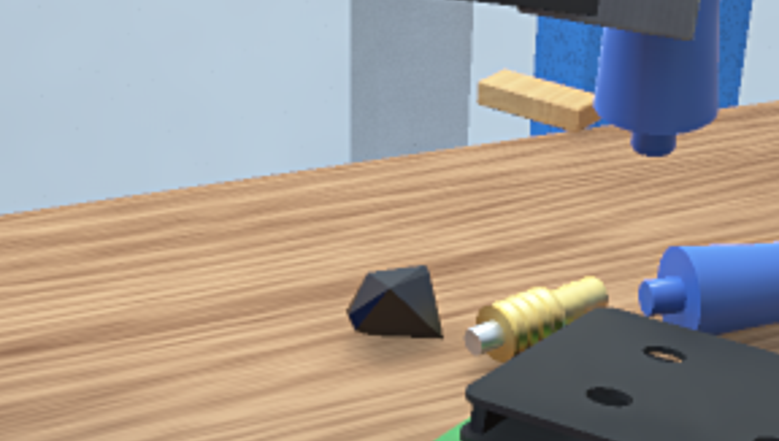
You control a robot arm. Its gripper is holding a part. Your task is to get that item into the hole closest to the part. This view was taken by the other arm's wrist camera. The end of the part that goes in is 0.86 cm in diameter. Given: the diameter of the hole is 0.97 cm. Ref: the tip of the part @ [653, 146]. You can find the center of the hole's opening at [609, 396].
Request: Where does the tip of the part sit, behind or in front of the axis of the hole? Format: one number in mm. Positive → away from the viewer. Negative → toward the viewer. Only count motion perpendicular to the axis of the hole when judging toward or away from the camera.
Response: 7.6
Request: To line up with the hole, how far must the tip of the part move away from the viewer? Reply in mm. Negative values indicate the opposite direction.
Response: -7.6
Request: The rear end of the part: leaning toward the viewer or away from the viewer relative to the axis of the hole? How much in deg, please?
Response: Toward, 17°
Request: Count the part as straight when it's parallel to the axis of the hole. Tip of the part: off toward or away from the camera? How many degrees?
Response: Away, 17°
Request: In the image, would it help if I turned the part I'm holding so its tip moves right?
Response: No
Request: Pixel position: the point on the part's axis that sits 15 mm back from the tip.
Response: [658, 73]
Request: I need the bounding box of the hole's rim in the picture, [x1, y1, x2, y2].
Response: [584, 387, 633, 406]
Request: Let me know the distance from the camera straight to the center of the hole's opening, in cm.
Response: 29.0 cm
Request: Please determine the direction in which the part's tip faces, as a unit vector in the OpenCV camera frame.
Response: [-0.03, 0.78, 0.63]
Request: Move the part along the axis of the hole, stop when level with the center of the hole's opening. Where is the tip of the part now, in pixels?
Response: [611, 383]
